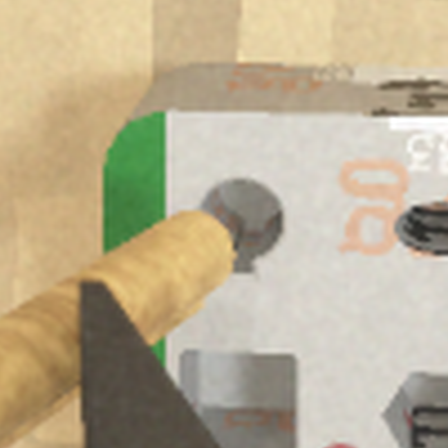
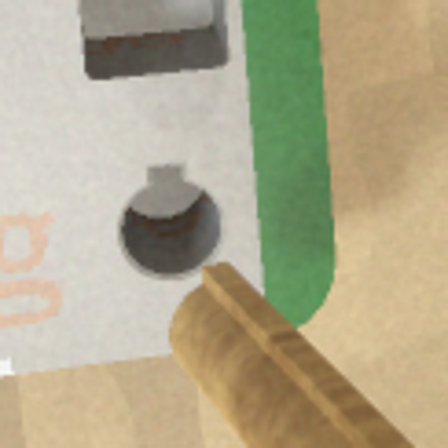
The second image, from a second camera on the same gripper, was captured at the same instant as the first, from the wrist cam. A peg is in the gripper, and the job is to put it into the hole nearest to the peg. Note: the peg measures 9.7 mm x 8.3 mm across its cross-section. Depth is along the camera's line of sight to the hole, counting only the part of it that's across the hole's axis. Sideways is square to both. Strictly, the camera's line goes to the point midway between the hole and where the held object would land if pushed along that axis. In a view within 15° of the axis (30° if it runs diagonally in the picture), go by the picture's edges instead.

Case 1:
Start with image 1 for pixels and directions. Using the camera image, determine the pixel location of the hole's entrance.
(239, 221)
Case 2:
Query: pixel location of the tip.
(194, 251)
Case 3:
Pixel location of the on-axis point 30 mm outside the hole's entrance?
(204, 308)
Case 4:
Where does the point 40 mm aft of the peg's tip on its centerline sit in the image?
(18, 365)
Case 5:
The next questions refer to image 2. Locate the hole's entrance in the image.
(172, 229)
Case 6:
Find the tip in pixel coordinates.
(218, 326)
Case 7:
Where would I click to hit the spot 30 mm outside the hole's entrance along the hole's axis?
(197, 358)
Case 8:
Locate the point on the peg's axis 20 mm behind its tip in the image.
(310, 428)
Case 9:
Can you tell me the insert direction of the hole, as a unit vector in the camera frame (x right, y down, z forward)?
[-0.18, -0.14, 0.97]
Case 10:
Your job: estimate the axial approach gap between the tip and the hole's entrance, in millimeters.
19 mm
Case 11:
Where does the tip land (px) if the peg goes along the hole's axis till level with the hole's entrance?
(199, 249)
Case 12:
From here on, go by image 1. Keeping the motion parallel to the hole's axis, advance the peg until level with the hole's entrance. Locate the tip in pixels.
(217, 200)
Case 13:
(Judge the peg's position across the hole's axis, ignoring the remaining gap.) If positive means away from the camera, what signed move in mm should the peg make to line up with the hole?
+1 mm
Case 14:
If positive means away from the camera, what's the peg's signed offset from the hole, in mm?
-1 mm
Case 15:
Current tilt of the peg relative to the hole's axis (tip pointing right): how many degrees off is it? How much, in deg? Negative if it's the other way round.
+13
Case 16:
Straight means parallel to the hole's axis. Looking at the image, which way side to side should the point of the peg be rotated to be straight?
Left
